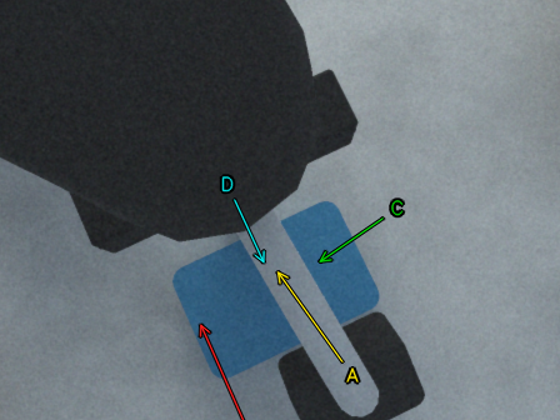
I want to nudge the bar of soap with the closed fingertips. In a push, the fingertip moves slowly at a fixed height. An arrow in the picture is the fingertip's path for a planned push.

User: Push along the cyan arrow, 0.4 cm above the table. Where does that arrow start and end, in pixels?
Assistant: From [234, 199] to [263, 262]

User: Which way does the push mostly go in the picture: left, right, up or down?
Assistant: down

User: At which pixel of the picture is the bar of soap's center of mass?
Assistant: [276, 289]

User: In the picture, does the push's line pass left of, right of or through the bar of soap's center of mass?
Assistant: Through it

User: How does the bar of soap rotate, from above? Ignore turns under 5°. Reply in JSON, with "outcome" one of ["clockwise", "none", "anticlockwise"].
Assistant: {"outcome": "none"}
